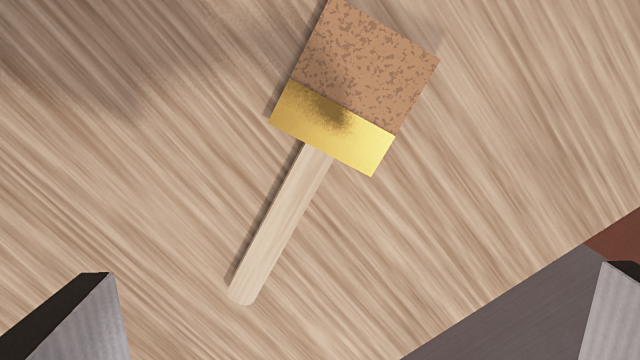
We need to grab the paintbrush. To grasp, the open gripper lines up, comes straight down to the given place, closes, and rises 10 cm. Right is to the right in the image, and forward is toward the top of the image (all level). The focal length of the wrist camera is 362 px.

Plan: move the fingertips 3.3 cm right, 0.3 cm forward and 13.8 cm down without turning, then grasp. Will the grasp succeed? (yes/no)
no

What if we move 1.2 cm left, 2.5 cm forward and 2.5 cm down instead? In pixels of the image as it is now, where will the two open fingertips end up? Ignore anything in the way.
(107, 170) and (489, 164)

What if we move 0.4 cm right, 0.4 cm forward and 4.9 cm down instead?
(207, 213) and (493, 208)

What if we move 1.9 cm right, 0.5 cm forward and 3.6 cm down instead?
(247, 226) and (565, 220)

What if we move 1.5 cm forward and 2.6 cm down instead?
(164, 208) and (527, 202)

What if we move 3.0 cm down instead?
(176, 252) and (512, 245)
